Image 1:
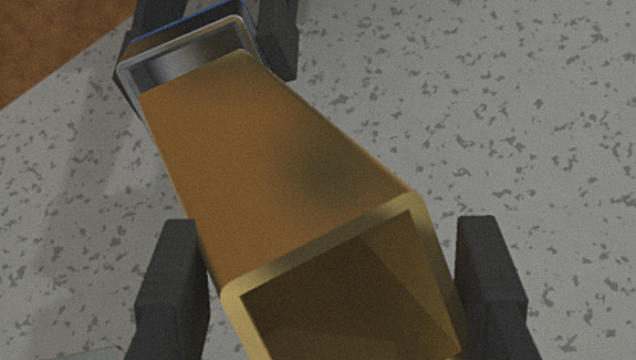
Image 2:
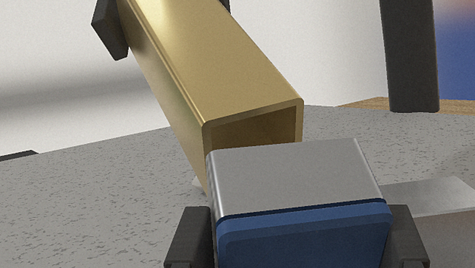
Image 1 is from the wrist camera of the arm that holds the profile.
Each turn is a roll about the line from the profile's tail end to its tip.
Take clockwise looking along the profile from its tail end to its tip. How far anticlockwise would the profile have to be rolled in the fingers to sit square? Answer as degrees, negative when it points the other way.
-21
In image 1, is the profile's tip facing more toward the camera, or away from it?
away
